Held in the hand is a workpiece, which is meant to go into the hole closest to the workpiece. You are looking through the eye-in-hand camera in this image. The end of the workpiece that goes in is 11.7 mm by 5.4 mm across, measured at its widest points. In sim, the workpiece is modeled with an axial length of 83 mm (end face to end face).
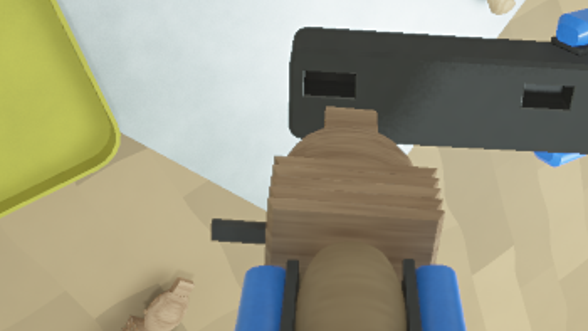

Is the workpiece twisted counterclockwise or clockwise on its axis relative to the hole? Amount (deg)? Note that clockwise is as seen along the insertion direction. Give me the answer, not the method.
clockwise, 2°
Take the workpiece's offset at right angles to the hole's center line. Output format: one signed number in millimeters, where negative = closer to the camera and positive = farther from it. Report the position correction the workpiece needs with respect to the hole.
3.2
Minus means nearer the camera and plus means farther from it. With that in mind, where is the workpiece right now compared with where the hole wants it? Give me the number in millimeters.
-3.2 mm
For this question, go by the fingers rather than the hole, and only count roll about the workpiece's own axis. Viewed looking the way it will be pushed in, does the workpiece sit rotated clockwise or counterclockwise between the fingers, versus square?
clockwise
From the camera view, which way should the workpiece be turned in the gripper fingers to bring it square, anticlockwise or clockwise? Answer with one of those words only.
anticlockwise
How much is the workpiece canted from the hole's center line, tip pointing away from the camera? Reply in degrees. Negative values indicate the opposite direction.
0
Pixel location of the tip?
(350, 118)
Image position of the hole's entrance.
(329, 85)
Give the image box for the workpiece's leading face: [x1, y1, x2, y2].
[325, 106, 375, 130]
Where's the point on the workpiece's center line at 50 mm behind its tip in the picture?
(350, 245)
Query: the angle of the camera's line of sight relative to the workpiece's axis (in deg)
27°
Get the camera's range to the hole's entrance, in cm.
21.1 cm
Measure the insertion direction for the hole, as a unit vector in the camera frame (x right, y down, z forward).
[-0.04, -0.53, 0.85]
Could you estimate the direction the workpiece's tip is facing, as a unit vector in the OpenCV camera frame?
[-0.04, -0.53, 0.85]
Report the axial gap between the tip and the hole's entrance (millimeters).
24.9 mm
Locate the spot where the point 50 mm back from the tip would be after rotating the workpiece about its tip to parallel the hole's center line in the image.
(350, 245)
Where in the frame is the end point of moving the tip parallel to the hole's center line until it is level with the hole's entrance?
(350, 74)
